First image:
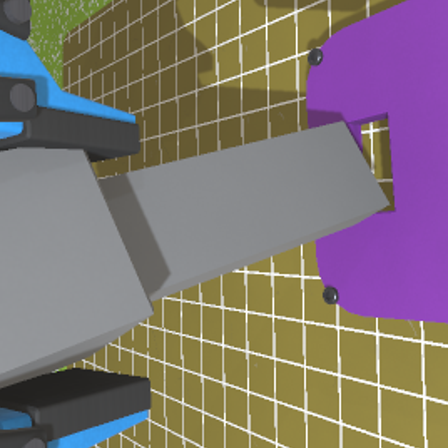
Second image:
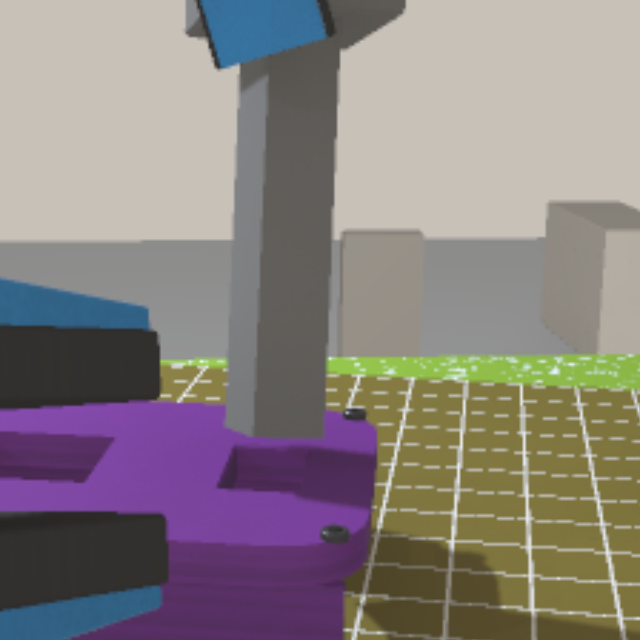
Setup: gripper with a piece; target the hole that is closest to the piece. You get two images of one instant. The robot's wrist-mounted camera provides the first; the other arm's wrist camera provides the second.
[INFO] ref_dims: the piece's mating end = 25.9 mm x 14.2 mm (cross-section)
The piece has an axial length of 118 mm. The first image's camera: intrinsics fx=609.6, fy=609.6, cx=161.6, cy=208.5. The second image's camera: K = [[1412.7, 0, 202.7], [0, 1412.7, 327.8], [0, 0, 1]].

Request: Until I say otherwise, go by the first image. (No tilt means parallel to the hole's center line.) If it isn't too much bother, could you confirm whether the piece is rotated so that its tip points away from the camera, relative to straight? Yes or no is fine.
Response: Yes

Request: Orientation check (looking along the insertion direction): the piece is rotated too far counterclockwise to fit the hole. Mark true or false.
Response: True

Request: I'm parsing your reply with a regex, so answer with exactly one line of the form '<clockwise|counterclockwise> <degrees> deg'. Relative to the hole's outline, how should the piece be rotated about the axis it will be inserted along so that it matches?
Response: clockwise 20 deg

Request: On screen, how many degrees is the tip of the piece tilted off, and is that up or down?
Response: 13°, up

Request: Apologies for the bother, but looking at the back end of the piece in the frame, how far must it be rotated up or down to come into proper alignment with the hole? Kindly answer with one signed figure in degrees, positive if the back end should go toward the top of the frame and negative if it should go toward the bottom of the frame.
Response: +13°

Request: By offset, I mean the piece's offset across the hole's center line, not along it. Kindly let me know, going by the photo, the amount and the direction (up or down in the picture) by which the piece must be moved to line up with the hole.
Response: Up, 2.7 mm

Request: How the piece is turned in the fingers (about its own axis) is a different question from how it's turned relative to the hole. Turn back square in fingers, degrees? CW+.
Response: +20°
